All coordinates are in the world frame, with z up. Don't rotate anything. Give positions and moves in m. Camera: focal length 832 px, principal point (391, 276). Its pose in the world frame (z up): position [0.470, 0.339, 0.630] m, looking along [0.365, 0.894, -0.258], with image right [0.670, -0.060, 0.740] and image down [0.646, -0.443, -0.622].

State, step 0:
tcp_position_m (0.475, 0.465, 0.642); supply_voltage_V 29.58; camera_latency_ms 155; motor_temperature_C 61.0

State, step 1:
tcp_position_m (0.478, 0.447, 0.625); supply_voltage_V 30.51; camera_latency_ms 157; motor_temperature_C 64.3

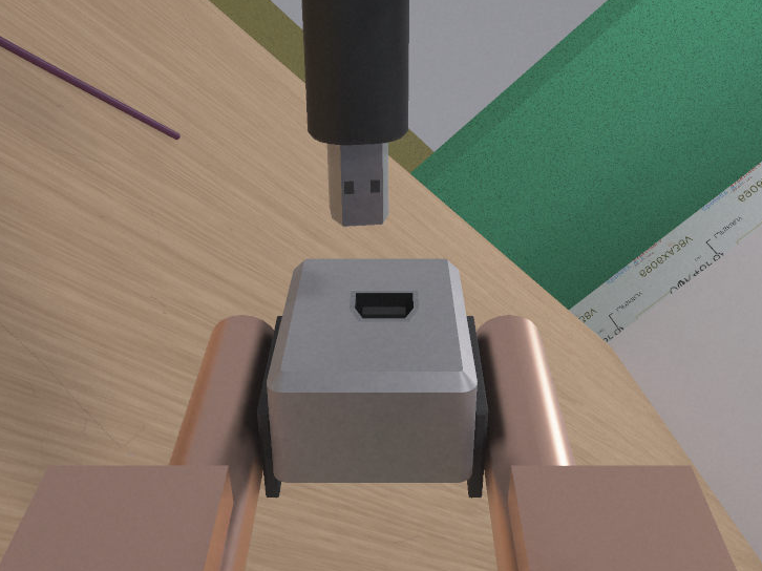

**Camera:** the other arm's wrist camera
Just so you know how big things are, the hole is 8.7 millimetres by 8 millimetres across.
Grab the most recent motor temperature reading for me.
64.3 C

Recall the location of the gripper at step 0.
(0.475, 0.465, 0.642)
